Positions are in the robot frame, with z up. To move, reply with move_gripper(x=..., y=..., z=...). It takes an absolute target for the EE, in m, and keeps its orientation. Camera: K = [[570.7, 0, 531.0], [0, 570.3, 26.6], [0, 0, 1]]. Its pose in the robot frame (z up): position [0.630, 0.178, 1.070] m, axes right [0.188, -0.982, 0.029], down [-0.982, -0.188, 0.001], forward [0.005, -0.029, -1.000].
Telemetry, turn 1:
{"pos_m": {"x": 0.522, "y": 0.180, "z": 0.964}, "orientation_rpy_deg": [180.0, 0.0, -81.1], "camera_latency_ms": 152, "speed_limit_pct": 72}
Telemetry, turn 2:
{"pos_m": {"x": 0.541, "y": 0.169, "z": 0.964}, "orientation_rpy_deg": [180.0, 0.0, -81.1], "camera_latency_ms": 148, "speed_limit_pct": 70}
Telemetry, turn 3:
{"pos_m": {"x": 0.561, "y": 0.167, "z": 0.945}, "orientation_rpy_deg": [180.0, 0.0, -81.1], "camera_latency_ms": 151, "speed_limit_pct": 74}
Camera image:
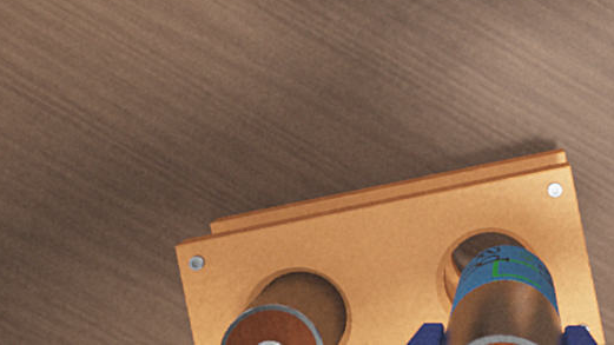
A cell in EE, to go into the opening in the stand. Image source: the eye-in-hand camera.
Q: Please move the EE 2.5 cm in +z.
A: move_gripper(x=0.561, y=0.167, z=0.970)
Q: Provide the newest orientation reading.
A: [180.0, 0.0, -81.1]
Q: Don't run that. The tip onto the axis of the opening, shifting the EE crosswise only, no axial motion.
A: move_gripper(x=0.559, y=0.171, z=0.945)
